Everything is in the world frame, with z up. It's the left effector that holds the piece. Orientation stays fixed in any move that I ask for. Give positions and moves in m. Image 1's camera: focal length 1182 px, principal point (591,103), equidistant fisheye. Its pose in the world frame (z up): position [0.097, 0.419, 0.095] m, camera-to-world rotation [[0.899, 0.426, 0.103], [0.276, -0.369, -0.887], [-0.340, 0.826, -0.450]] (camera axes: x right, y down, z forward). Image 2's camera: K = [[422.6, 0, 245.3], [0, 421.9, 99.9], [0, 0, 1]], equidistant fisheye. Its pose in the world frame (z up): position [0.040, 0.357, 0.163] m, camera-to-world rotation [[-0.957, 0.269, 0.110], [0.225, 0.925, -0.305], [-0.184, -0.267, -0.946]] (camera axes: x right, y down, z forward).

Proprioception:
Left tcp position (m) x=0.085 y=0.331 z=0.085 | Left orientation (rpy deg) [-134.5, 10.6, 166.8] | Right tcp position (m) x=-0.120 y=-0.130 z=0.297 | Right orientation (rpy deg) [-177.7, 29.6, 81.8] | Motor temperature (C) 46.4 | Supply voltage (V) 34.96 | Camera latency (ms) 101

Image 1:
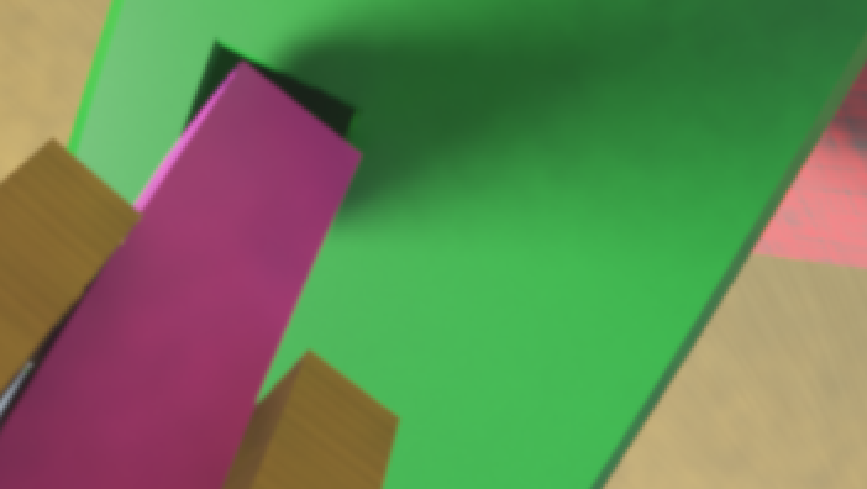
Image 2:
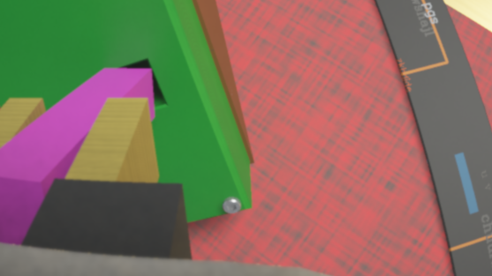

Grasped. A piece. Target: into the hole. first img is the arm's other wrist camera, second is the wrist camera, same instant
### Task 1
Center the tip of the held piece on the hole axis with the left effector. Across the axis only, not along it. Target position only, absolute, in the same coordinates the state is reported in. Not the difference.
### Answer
x=0.084 y=0.331 z=0.085
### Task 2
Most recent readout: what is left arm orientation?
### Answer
[-134.5, 10.6, 166.8]
